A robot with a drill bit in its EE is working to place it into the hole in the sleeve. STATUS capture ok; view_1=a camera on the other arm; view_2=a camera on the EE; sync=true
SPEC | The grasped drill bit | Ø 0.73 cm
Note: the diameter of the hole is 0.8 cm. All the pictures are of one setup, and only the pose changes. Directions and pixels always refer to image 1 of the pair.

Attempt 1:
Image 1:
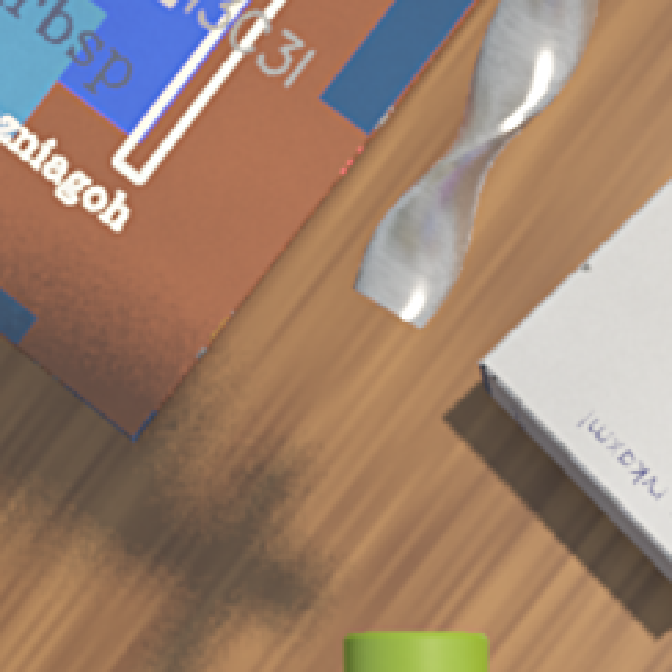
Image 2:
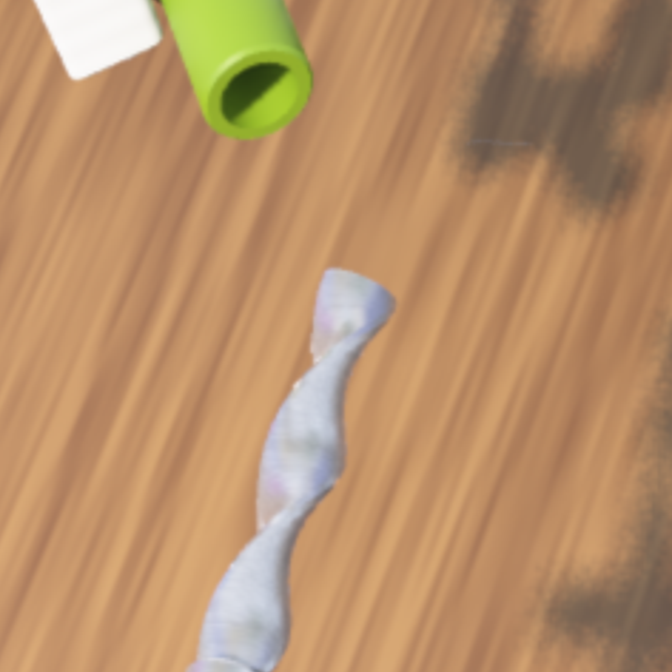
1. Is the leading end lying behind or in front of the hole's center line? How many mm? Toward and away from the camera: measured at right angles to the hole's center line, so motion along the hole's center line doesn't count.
Behind, 1 mm

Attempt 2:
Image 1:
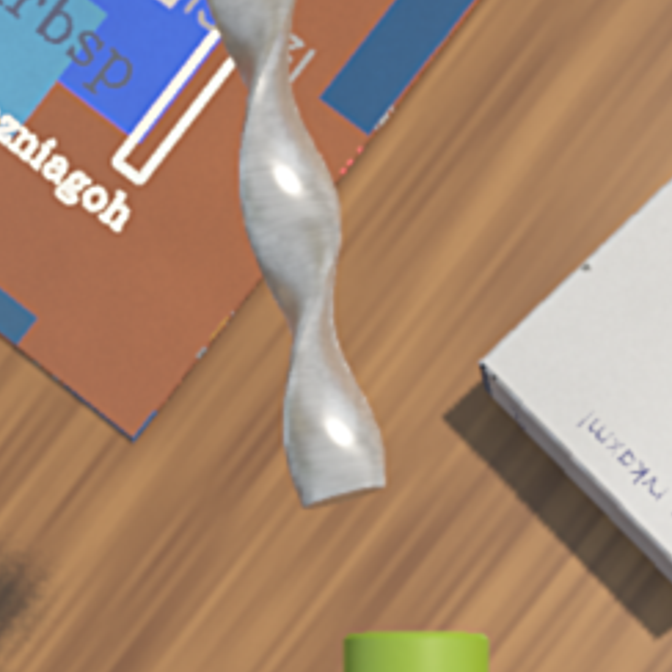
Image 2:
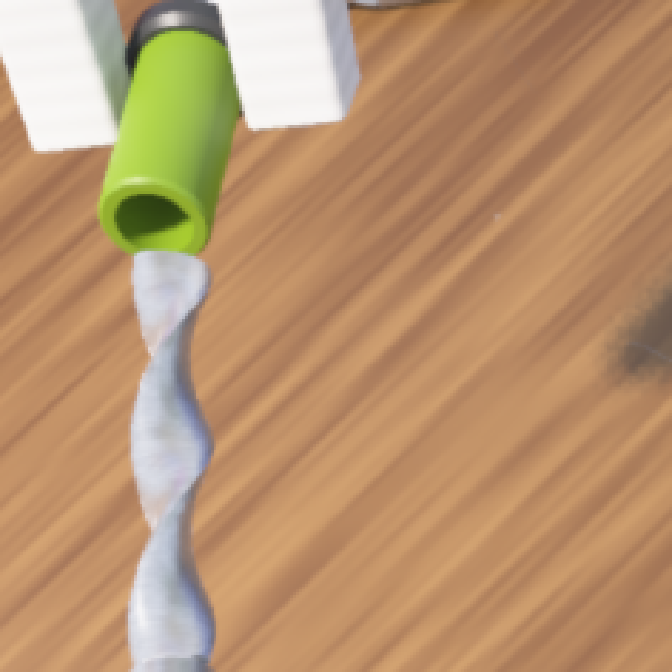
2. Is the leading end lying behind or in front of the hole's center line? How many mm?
In front, 4 mm

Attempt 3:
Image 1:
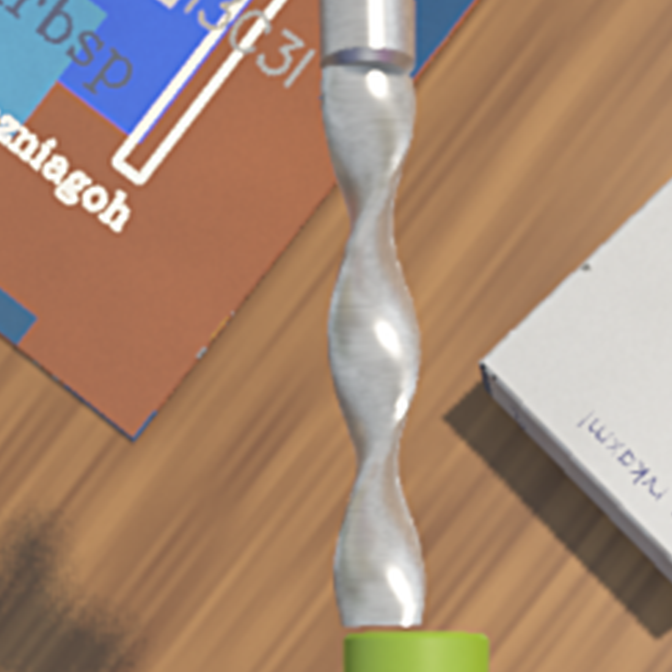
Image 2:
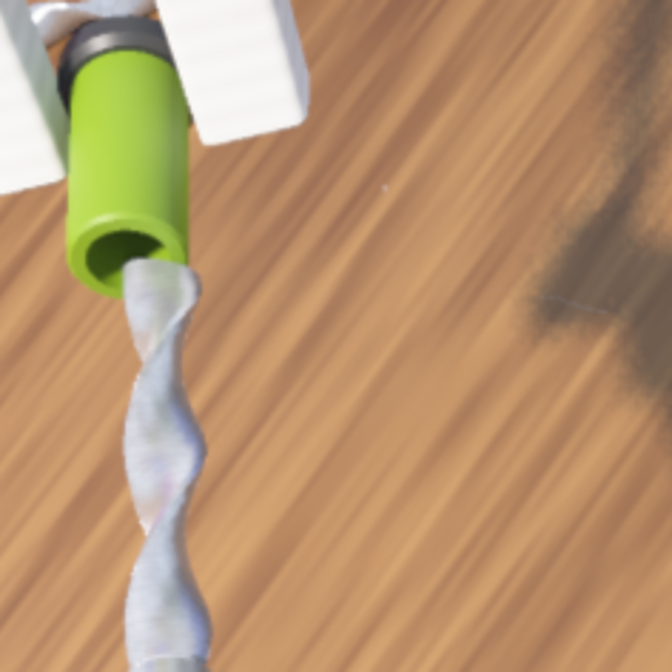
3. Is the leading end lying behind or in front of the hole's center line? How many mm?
Behind, 2 mm

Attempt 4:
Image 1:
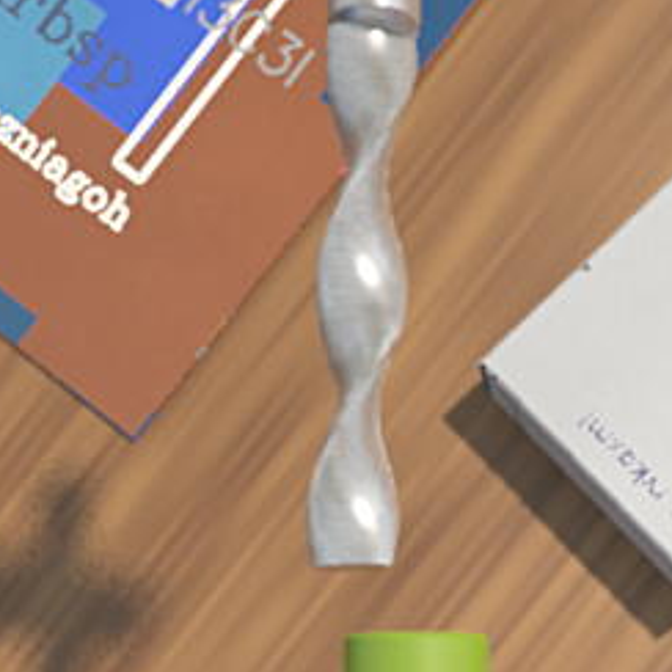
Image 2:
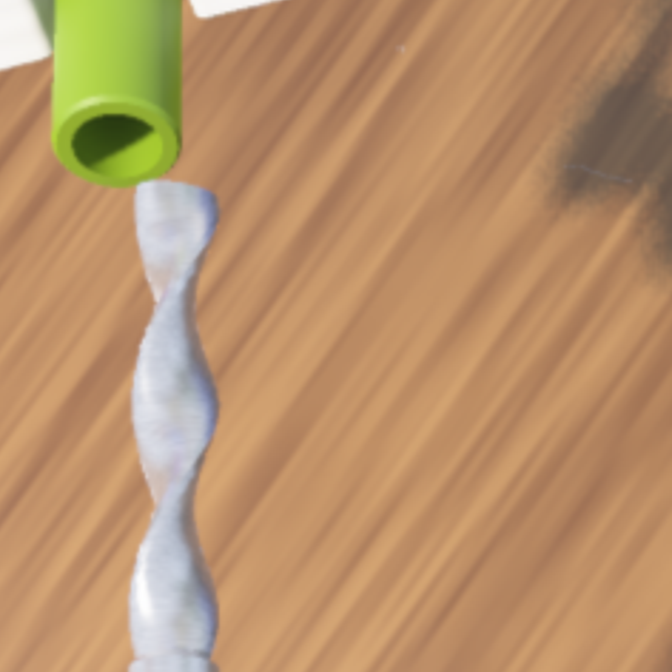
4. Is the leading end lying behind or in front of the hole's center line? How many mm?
Behind, 2 mm
